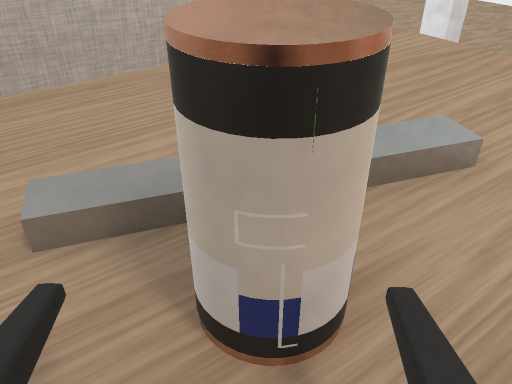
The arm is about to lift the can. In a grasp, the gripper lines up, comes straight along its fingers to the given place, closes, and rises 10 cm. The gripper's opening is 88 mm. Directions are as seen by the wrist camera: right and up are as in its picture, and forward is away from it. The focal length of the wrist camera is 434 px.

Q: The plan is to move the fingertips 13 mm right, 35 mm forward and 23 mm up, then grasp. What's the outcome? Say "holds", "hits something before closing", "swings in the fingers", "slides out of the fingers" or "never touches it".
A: holds

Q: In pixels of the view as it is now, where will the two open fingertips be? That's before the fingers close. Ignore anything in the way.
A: (145, 203) and (394, 205)
